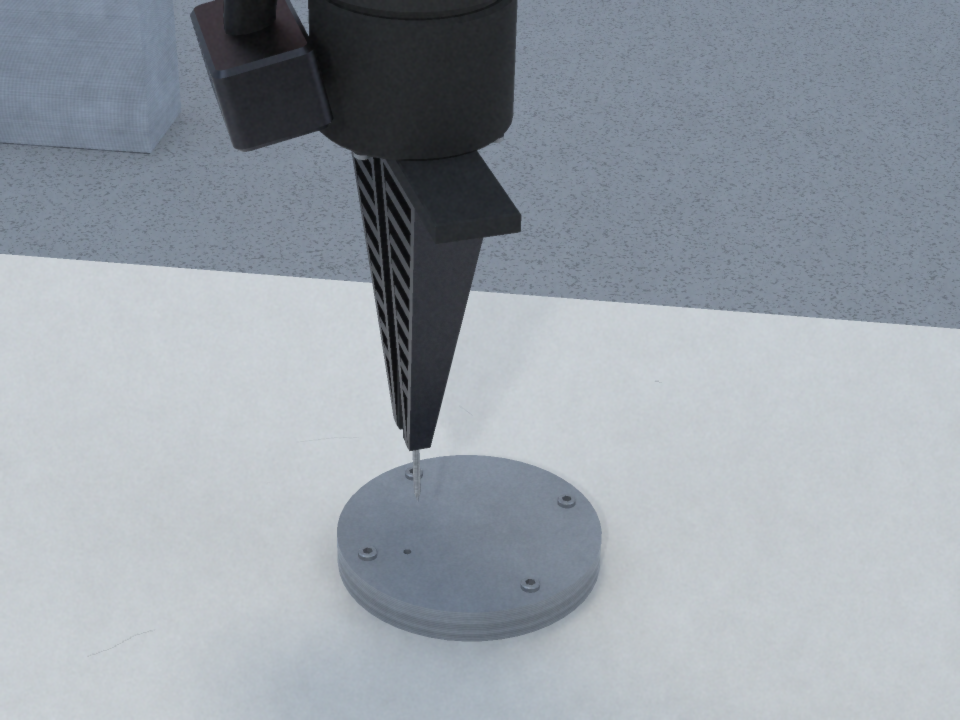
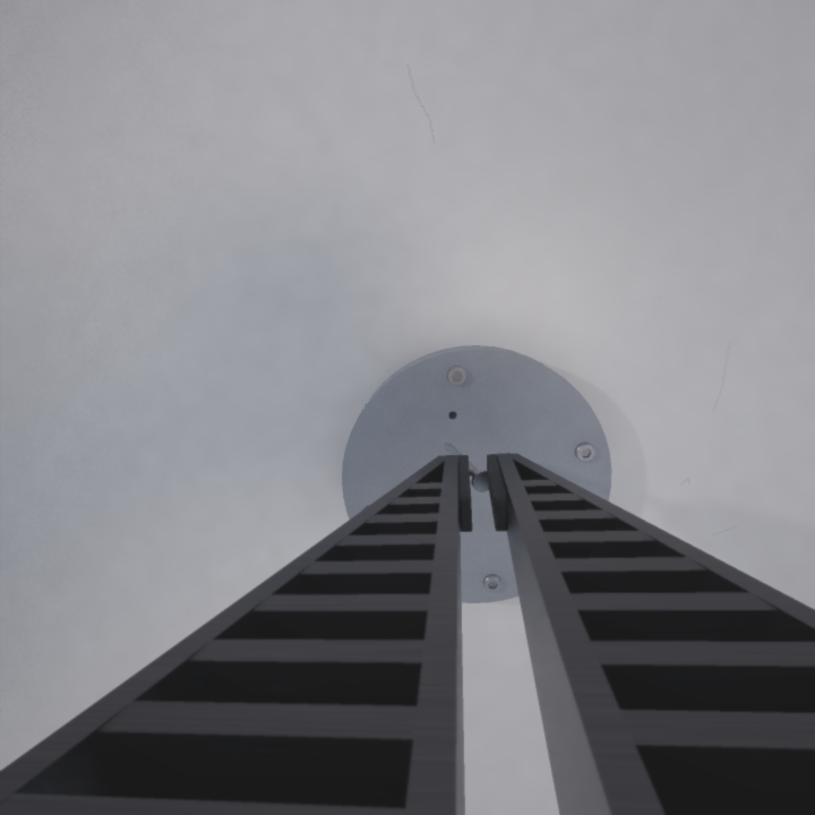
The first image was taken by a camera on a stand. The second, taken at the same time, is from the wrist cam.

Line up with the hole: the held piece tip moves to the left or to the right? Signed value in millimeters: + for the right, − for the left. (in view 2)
+3.2
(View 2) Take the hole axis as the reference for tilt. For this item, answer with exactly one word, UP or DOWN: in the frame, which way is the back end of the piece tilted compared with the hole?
DOWN
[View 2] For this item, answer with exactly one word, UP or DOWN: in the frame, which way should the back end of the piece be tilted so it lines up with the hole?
UP
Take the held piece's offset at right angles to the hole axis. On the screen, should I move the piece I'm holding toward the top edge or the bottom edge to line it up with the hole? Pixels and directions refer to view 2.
top
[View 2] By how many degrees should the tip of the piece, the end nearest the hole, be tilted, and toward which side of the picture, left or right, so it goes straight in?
15.5° to the right
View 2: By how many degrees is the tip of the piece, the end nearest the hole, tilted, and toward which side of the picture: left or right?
15.5° to the left
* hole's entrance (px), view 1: [407, 551]
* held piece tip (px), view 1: [417, 501]
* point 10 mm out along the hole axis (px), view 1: [407, 527]
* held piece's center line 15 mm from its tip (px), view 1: [416, 457]
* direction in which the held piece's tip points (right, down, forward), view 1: [0.02, 0.96, 0.26]
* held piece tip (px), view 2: [444, 443]
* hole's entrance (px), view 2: [452, 415]
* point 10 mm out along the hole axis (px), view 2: [454, 422]
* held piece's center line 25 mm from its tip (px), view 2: [476, 475]
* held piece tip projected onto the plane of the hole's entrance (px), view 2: [442, 423]
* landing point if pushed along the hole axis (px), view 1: [417, 556]
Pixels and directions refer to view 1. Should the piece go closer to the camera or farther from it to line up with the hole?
Farther
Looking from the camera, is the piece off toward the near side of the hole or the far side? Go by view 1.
Near side
